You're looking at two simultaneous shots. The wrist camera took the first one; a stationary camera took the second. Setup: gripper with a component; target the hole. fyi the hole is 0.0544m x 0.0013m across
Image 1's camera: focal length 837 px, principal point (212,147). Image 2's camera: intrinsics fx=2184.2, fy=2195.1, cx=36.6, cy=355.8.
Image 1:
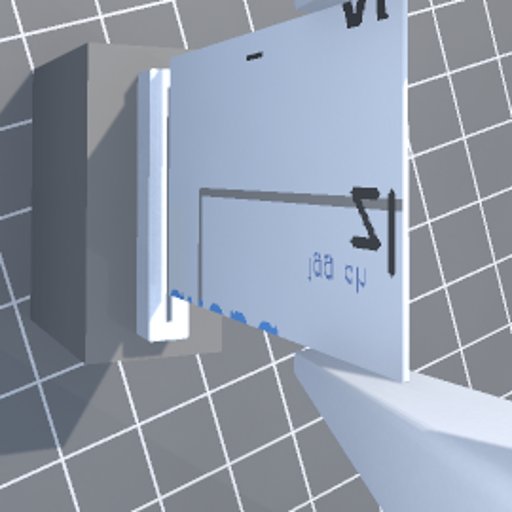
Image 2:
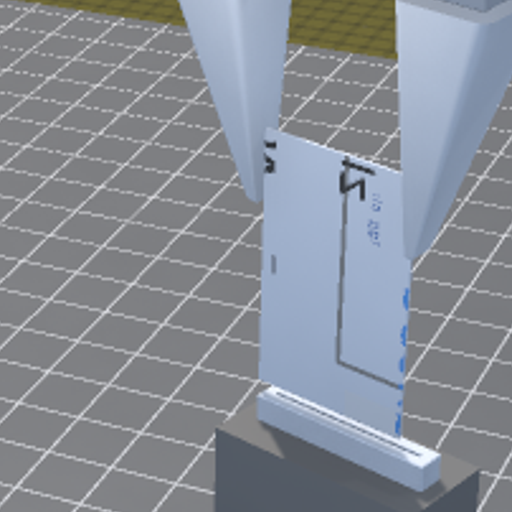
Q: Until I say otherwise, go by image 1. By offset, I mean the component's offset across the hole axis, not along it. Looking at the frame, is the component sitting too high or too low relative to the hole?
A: Too high

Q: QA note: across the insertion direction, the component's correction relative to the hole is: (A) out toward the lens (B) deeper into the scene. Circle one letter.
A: B
